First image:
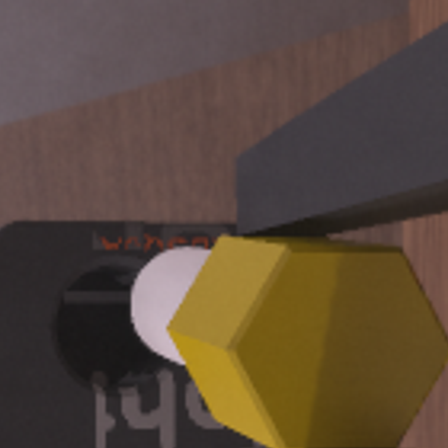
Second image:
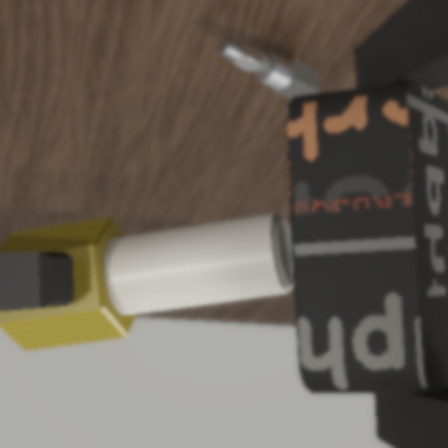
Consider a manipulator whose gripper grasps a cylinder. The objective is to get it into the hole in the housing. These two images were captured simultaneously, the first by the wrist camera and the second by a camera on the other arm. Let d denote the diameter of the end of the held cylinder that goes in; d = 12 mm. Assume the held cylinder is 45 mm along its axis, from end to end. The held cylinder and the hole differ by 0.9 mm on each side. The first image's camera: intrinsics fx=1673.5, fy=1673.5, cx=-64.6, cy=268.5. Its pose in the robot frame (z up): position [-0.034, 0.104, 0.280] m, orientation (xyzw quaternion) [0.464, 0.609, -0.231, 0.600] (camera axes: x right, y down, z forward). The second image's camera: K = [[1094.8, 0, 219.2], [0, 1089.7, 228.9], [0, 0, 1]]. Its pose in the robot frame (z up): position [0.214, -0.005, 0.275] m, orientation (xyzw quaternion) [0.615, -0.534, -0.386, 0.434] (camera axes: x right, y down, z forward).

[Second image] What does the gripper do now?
Tilt the cylinder's back end 5° up in the image and 8° away from the camera, pivoting on its tip. Move the cylinder 4.3 mm down in the image and 2.1 mm toward the camera. Then push it straight in.
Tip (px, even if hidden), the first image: (183, 303)
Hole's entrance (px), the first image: (118, 326)
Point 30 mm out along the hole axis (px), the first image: (225, 312)
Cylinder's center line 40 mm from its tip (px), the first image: (321, 344)
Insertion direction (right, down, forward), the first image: [-0.22, 0.08, 0.97]
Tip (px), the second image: (288, 251)
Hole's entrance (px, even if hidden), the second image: (340, 278)
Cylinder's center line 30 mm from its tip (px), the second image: (100, 279)
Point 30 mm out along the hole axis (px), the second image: (153, 287)
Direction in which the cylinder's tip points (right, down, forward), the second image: [0.95, -0.15, -0.28]
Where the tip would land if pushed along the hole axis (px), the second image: (343, 248)
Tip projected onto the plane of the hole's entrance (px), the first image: (155, 307)
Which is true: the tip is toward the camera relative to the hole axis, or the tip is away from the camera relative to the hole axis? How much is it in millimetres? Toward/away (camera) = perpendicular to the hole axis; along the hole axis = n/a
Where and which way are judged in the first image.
Away, 4.5 mm
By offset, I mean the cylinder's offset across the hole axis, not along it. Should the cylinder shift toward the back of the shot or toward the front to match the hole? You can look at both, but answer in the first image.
Toward the front
